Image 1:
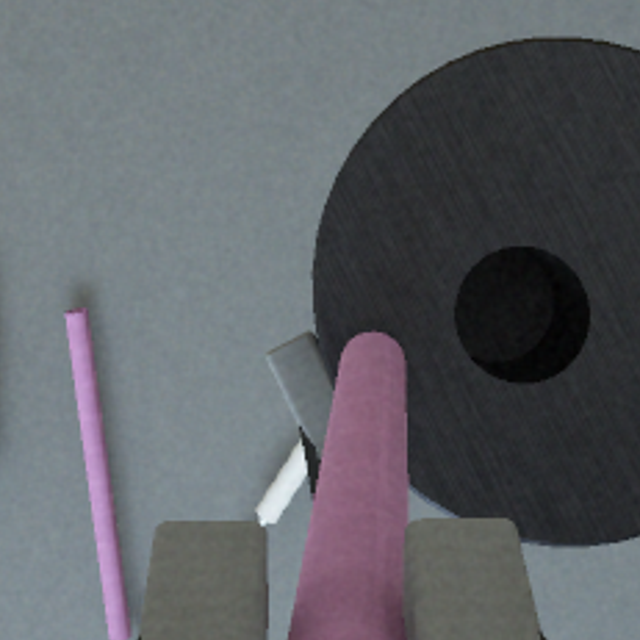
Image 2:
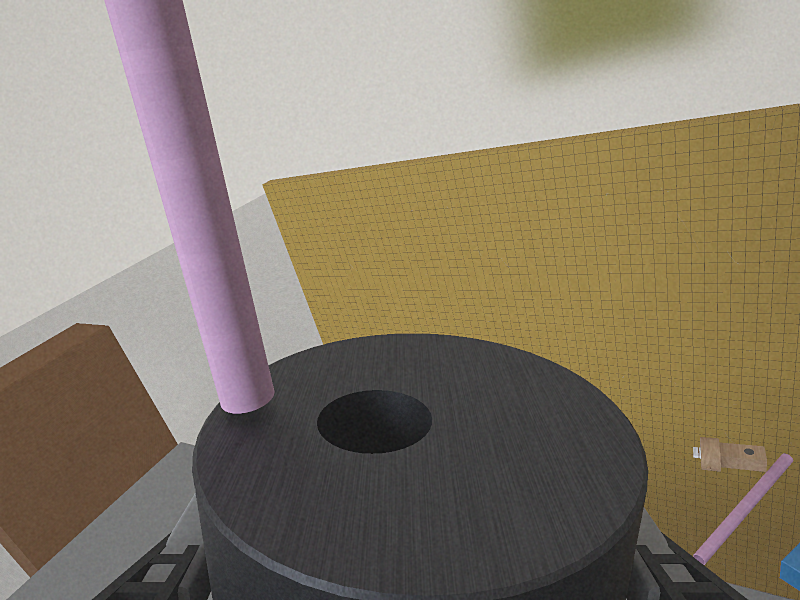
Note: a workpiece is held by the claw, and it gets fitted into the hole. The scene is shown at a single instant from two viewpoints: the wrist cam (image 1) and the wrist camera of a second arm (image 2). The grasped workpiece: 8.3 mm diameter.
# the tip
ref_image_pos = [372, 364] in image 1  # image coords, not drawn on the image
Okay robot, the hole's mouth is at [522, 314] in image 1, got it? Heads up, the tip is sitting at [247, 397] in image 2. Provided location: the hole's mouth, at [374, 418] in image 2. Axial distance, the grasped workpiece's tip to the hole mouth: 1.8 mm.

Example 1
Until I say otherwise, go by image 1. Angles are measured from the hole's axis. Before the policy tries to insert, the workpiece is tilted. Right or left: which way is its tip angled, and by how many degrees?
Right, 3 degrees
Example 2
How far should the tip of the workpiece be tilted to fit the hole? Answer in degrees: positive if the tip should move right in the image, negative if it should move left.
-3°
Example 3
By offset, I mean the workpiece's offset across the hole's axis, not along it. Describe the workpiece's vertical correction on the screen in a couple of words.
Move it up
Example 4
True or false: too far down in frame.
True
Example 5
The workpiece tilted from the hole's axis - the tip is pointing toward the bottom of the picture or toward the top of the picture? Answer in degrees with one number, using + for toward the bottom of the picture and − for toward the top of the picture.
-7
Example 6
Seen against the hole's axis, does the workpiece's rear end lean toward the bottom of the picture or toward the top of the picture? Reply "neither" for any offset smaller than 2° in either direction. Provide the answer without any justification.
Down
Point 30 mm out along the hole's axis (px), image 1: [560, 331]
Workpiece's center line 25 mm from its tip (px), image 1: [368, 412]
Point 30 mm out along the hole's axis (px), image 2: [371, 224]
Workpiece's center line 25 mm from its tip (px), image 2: [208, 246]
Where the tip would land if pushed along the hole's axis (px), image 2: [248, 407]
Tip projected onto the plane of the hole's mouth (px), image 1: [372, 363]
